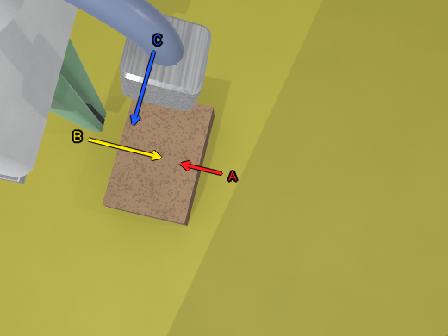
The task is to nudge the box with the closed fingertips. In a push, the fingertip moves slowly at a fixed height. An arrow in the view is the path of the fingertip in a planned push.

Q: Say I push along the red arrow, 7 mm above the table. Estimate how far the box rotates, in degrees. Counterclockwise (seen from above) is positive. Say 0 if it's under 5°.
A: 0
